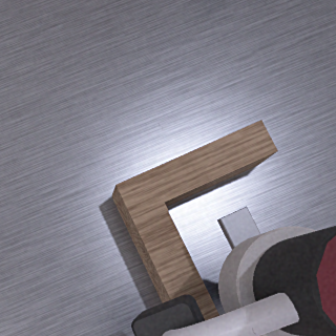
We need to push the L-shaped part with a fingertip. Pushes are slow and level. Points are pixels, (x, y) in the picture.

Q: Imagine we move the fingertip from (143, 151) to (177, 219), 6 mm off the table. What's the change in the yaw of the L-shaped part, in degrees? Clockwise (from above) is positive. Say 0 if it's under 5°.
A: 0
